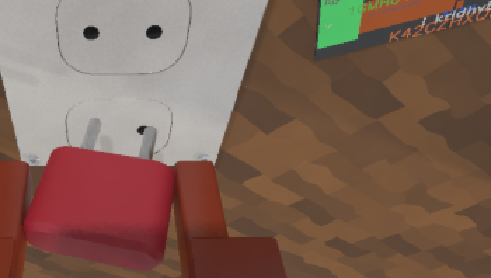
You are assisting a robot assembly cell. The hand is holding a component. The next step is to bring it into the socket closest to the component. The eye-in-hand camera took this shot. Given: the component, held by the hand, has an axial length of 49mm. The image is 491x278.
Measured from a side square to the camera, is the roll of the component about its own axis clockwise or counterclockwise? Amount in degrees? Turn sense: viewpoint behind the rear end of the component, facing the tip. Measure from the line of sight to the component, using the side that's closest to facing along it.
9° counterclockwise
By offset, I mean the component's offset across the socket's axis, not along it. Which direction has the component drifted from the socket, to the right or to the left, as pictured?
It has drifted to the right.
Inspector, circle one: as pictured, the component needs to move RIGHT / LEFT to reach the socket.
Left
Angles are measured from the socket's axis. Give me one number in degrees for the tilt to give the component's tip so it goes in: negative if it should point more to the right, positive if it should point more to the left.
+13°
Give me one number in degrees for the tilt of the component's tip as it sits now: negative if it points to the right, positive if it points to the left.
-13°
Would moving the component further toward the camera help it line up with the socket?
No
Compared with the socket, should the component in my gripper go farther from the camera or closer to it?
It should go farther from the camera.
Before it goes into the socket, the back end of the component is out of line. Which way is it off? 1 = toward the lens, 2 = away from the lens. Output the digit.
1
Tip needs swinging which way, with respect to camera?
Toward the camera.
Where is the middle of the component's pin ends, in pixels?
(123, 125)
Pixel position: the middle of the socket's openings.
(118, 130)
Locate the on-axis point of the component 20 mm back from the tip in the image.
(111, 170)
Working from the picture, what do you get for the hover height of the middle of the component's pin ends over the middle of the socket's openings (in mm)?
12
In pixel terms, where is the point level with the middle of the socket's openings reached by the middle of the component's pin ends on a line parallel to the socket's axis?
(122, 101)
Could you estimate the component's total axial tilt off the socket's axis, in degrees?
13
